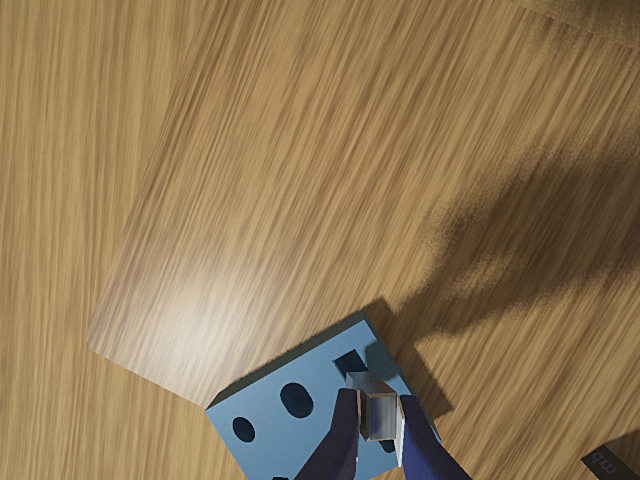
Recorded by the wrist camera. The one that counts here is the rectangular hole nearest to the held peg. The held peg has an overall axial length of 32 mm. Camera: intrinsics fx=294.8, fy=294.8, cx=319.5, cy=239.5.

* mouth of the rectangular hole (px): [353, 369]
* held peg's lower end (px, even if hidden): [358, 389]
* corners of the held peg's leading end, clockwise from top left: [347, 373], [368, 373], [368, 406], [347, 407]
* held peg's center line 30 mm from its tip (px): [380, 415]
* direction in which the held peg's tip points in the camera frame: [-0.21, 0.11, 0.97]
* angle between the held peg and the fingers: 21°
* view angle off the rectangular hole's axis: 28°
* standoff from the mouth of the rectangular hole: 14.3 mm
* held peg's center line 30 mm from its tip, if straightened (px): [359, 429]
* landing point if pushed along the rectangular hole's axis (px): [357, 375]
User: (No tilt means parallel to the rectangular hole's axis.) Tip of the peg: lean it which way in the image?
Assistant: Right
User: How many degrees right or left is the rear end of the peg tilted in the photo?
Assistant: 19° right.
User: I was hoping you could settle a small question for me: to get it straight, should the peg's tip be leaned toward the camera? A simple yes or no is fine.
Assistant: Yes
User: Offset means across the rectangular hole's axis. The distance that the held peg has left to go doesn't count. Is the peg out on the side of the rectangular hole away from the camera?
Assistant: Yes
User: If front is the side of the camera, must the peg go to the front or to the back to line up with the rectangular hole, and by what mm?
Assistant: To the front, 3.9 mm.
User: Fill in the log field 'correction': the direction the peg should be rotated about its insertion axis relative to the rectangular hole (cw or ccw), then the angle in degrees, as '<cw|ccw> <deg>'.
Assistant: ccw 35
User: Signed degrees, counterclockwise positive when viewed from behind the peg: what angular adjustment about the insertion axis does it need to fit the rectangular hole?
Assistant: +35
